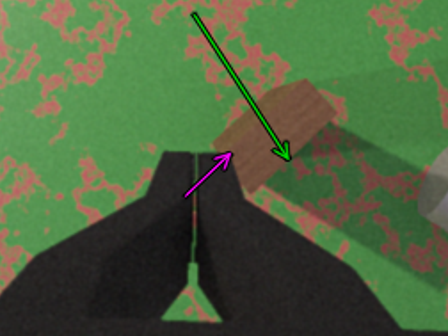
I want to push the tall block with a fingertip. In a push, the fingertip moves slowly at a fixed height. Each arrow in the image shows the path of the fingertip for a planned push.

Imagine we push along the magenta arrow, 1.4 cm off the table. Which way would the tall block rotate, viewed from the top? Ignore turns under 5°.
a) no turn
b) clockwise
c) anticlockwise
a
